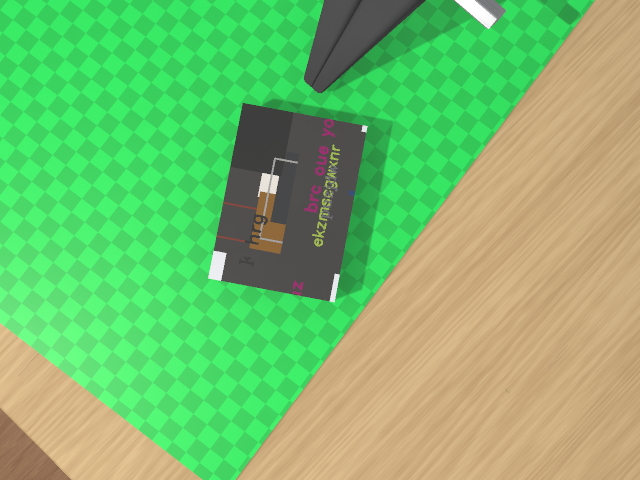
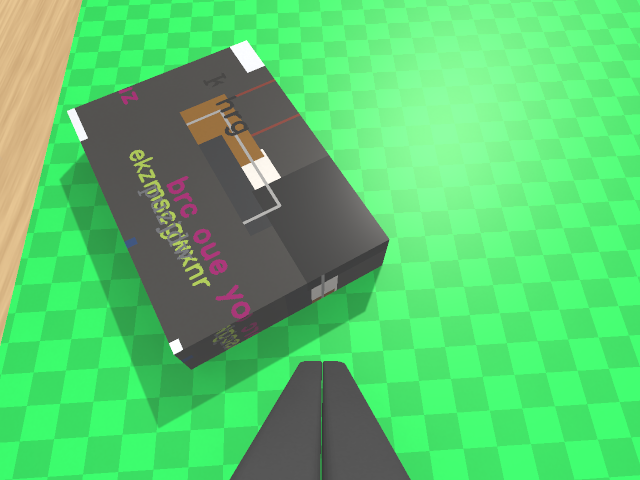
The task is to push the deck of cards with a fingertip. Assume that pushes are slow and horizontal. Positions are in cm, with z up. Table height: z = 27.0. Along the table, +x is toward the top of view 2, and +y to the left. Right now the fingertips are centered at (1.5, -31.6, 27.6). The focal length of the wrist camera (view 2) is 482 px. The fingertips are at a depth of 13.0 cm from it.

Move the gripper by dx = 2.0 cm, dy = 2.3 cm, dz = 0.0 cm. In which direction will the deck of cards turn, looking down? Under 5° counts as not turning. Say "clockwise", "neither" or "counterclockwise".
clockwise
